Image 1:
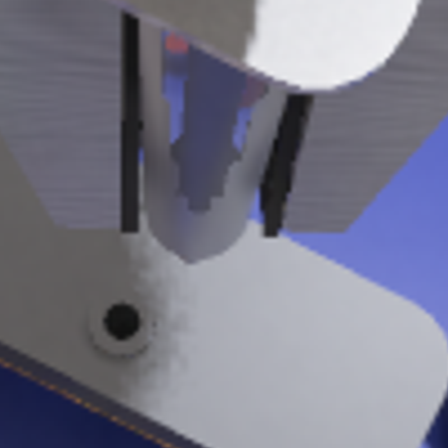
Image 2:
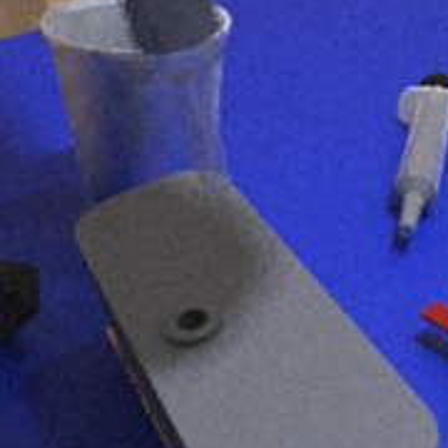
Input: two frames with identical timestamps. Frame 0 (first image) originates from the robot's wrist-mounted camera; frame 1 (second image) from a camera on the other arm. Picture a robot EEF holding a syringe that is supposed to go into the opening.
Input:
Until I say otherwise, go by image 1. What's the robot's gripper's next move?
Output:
Shift the syringe 10.2 mm left and 5.6 mm down in the image. Then slide it straight in.
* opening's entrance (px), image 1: (122, 321)
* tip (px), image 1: (192, 247)
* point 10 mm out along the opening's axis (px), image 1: (121, 310)
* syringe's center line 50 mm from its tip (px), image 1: (207, 133)
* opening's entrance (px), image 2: (191, 319)
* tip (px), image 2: (217, 186)
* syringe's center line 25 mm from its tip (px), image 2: (177, 37)
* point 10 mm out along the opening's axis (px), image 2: (178, 277)
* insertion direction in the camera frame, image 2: [0.16, 0.72, 0.67]
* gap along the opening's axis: 28.5 mm
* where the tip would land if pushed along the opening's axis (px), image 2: (252, 318)
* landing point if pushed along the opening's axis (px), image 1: (183, 287)
